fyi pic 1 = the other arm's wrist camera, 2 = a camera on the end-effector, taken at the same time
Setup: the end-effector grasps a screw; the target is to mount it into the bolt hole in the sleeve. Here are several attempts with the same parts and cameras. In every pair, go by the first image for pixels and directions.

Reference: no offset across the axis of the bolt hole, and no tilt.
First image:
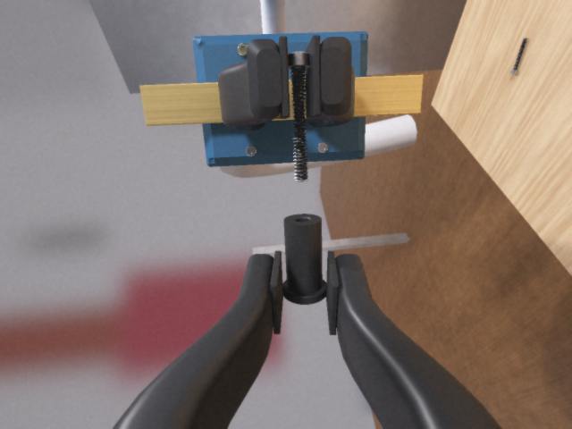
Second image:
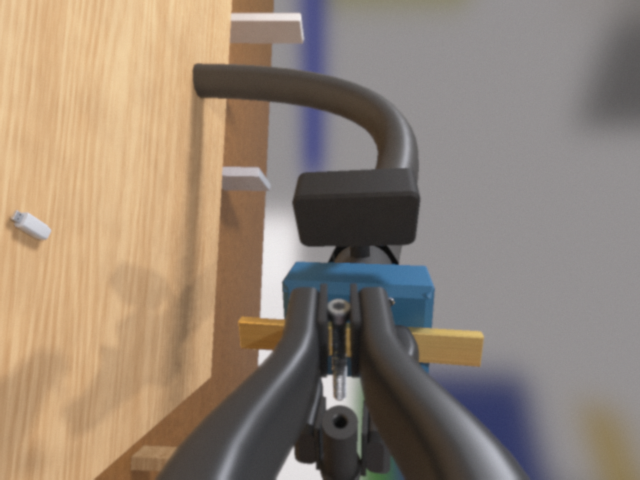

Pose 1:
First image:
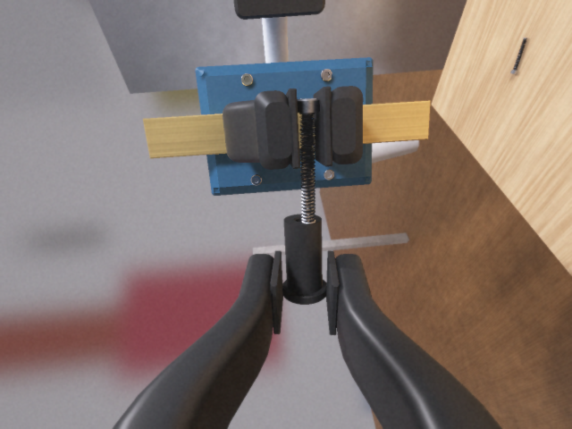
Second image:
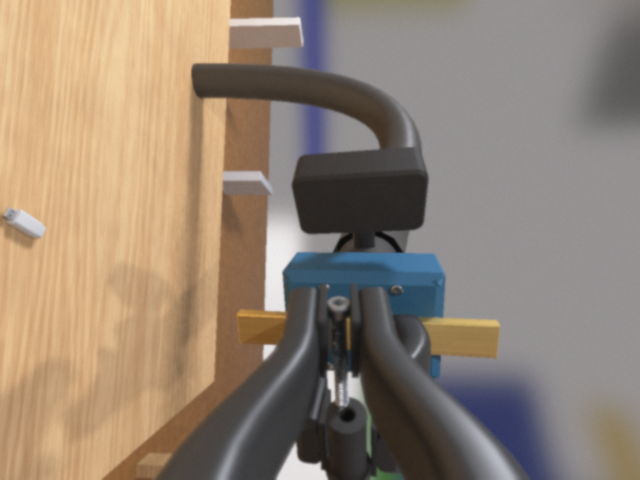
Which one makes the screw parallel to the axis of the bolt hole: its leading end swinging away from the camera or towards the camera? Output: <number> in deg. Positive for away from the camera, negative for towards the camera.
-5
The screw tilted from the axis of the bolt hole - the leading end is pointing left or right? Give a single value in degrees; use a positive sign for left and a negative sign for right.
+1
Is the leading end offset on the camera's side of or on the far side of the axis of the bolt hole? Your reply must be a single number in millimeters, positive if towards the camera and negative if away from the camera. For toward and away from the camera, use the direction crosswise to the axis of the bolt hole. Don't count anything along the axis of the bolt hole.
+3
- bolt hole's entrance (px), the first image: [302, 219]
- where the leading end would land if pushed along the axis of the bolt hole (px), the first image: [308, 222]

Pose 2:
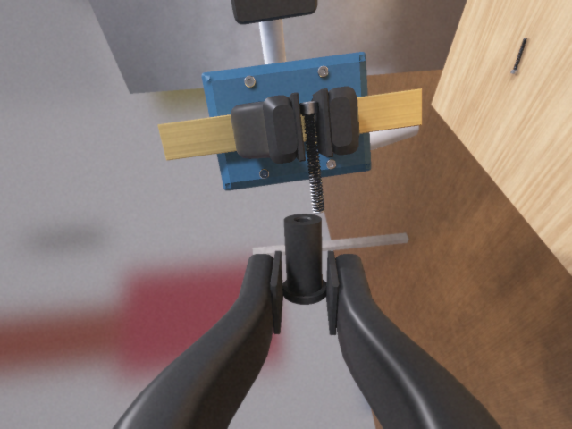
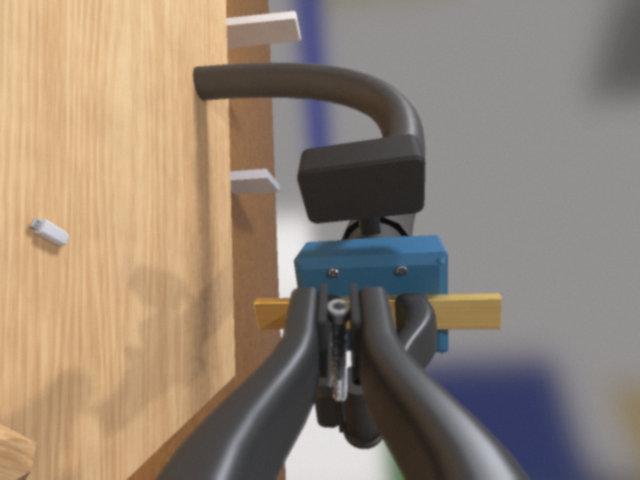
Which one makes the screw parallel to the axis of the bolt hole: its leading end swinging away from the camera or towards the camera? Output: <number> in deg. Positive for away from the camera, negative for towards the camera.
-1
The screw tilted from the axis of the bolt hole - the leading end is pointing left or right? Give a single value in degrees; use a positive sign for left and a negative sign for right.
-5
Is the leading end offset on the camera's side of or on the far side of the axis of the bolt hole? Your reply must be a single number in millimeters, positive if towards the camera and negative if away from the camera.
-6
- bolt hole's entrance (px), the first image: [302, 219]
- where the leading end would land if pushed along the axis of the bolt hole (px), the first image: [318, 212]
